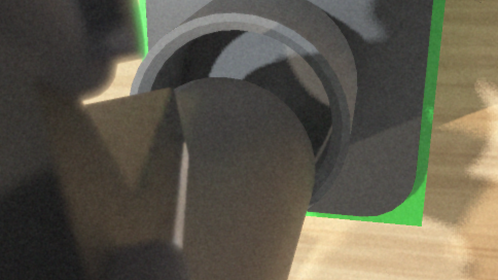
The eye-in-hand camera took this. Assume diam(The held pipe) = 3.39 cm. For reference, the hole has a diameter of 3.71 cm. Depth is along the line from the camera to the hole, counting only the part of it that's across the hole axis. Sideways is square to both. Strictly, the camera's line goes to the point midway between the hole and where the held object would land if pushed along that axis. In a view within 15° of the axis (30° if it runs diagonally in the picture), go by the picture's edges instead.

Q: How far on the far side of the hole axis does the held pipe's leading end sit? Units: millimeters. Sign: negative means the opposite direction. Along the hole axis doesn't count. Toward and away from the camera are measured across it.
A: 4.4
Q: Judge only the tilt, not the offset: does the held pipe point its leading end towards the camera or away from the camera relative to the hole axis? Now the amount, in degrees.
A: 2 degrees away
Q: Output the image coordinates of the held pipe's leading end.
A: (223, 165)
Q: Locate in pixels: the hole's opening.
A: (235, 126)
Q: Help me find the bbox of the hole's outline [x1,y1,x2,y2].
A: [144, 32, 331, 211]
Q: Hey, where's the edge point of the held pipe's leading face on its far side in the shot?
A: (184, 233)
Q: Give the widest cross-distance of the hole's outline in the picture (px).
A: 190
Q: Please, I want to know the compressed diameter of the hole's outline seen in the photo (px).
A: 174
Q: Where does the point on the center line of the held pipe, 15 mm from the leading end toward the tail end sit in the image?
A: (203, 198)
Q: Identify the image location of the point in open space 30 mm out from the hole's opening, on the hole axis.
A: (195, 192)
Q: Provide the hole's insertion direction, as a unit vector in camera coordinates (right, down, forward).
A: [0.22, -0.36, 0.90]
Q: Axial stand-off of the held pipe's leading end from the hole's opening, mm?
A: 8.5 mm
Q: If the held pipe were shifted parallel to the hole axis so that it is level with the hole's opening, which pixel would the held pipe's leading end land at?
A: (233, 148)
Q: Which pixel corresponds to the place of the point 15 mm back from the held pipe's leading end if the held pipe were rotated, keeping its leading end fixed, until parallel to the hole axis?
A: (204, 201)
